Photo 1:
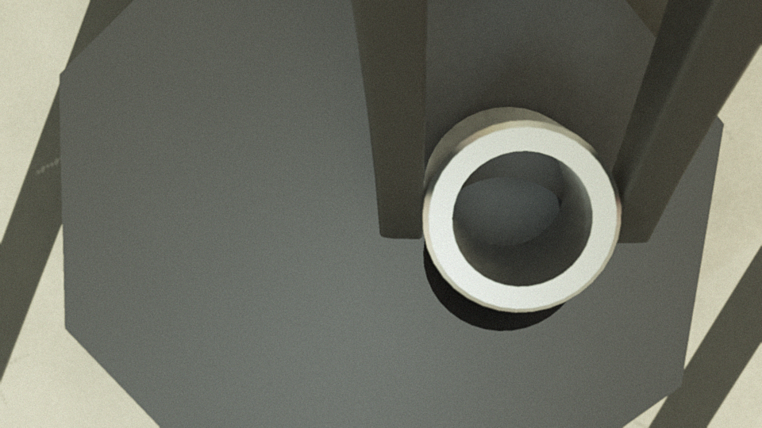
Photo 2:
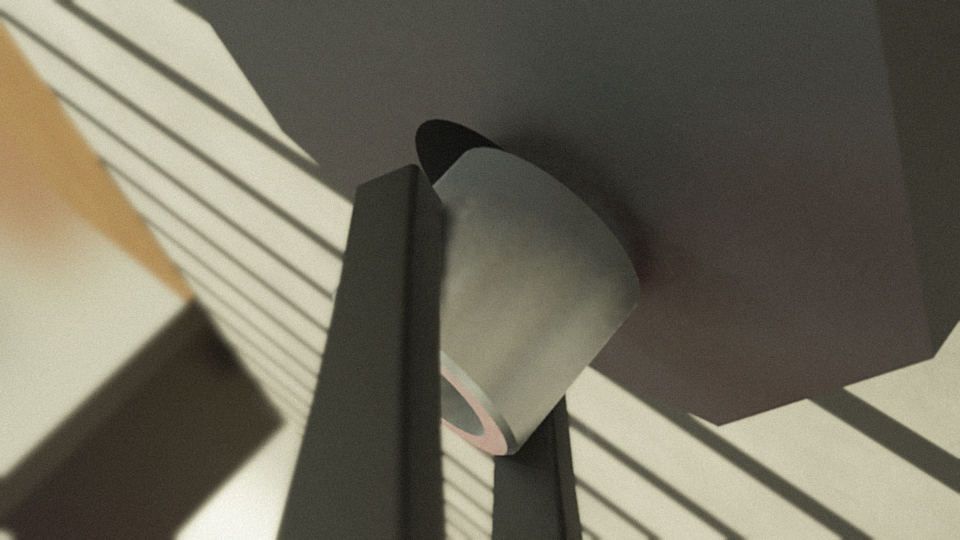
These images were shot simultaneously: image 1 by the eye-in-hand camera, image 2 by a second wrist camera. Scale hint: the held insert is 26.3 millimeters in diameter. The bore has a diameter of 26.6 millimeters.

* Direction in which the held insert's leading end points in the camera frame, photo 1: [0.05, -0.22, 0.97]
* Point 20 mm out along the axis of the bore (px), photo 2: [385, 315]
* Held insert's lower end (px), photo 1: [505, 189]
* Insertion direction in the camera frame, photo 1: [0.07, -0.22, 0.97]
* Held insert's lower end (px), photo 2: [545, 234]
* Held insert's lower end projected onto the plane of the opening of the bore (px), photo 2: [558, 220]
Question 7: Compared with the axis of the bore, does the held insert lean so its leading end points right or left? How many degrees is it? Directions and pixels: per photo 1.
1° left
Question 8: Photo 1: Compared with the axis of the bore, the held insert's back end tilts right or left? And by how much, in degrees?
1° right
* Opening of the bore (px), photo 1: [502, 255]
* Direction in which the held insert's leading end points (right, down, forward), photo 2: [0.64, -0.70, 0.32]
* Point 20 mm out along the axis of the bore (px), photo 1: [513, 292]
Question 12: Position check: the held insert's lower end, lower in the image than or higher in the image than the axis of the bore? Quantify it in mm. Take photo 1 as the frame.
11.7 mm higher
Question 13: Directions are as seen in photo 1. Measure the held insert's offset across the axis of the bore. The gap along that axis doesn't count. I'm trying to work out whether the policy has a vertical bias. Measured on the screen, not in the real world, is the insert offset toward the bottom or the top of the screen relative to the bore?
Top
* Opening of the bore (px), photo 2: [494, 203]
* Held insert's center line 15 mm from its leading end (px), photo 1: [515, 208]
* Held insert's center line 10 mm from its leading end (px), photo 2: [490, 296]
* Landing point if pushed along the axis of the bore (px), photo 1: [504, 186]
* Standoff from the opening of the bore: 2.4 mm
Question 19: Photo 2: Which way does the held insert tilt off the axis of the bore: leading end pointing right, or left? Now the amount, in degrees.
1° left
